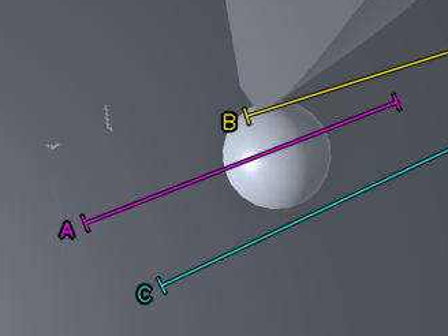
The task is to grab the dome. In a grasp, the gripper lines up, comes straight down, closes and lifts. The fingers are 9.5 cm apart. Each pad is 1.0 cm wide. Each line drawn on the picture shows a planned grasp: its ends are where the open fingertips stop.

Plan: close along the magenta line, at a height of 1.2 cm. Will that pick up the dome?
No.
